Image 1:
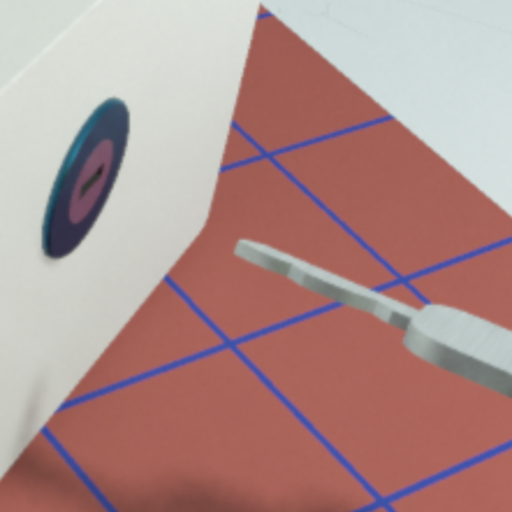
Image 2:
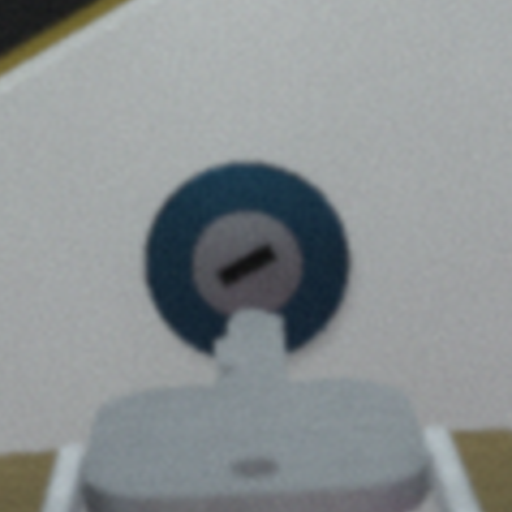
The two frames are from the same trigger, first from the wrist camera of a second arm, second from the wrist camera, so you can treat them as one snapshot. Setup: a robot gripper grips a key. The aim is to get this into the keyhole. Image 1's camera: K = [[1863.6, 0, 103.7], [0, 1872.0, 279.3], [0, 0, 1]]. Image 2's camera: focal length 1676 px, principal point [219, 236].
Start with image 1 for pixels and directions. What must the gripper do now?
Twist the key 27° counterclockwise, as seen from its rear end. Then guide it straight in.
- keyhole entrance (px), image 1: [91, 181]
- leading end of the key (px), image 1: [238, 246]
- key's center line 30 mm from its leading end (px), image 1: [440, 332]
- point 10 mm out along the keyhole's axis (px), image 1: [154, 208]
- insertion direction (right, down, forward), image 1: [-0.88, -0.40, 0.26]
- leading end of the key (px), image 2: [247, 319]
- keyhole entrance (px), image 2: [246, 265]
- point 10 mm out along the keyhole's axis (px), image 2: [247, 286]
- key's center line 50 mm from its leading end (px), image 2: [256, 496]
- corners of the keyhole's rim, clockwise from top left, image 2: [215, 271], [268, 241], [278, 258], [225, 288]
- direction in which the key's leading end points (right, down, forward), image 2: [0.00, -0.22, 0.98]
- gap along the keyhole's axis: 23.1 mm
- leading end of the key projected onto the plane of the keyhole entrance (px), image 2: [247, 266]
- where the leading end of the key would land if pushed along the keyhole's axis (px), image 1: [91, 181]
